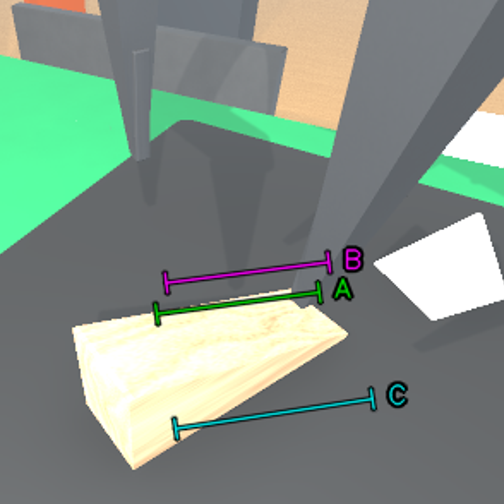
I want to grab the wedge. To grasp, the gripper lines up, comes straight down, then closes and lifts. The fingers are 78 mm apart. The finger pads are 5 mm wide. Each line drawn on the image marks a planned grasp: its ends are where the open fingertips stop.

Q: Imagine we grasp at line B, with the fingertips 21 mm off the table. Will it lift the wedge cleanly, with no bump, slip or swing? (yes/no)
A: no
